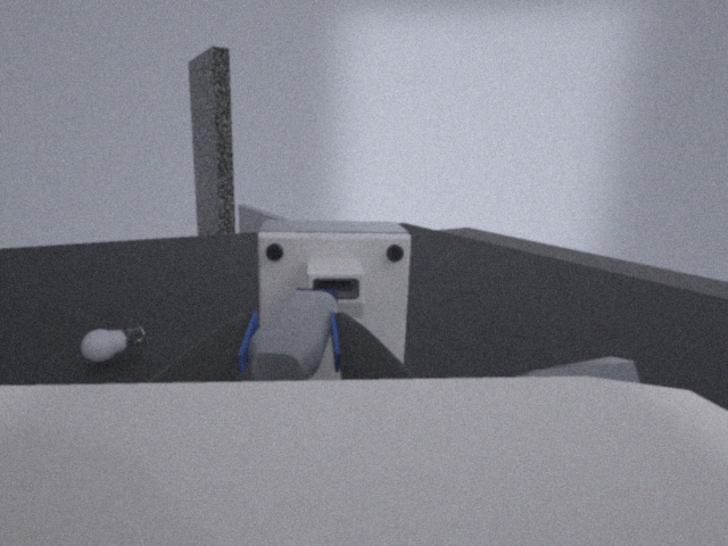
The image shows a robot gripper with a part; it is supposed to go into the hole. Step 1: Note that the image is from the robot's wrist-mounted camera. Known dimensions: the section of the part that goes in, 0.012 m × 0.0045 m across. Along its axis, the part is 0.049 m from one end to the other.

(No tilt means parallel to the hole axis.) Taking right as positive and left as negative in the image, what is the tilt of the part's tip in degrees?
10°

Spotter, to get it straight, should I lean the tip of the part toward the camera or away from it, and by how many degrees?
Toward the camera, 2°

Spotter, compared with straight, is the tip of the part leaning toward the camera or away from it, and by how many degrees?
Away from the camera, 2°

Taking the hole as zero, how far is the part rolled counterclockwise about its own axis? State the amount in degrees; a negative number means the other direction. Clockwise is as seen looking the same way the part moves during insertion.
0

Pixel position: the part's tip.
[317, 296]

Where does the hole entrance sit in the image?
[335, 288]

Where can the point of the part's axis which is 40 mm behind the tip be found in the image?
[286, 350]

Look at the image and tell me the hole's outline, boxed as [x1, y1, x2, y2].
[314, 280, 357, 296]

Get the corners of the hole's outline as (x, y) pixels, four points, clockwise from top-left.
[314, 280], [357, 280], [356, 296], [314, 296]

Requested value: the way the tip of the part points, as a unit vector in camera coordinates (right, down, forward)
[0.08, -0.23, 0.97]

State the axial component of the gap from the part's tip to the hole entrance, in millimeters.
5.2 mm

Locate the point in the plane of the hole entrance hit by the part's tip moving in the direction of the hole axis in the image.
[317, 290]
